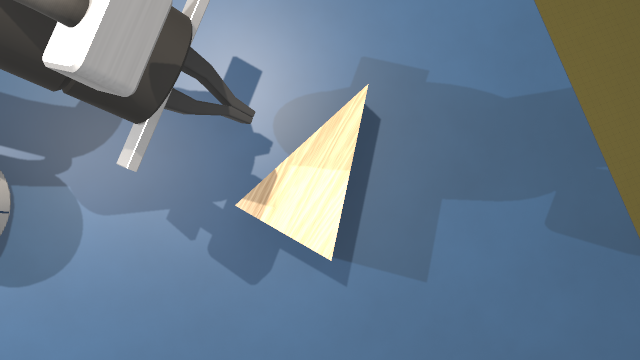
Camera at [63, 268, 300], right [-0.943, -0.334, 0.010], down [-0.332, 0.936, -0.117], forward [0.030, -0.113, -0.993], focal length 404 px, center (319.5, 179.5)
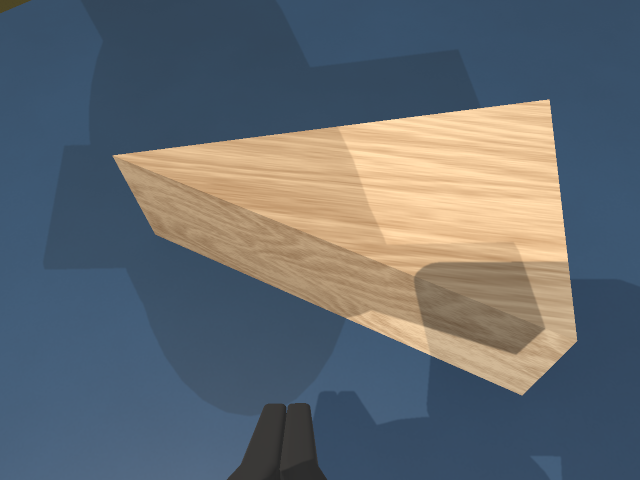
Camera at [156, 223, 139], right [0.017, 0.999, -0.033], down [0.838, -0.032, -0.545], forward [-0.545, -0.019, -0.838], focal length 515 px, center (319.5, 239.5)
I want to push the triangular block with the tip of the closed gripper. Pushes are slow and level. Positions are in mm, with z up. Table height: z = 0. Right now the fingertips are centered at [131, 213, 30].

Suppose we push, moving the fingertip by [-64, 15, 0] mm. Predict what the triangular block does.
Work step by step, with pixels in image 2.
The push goes from [288, 432] to [346, 184].
In image 2, it goes mostly up.
The center of mass is at [394, 228]. Projected to the push's height, it's at [398, 205].
The push's line passes left of the center of mass.
Pushing up, left of the center of mass, turns it clockwise.
Answer: It slides, and turns clockwise by about 25° (seen from above).

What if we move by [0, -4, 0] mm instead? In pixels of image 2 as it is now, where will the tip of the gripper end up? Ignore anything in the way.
[269, 432]
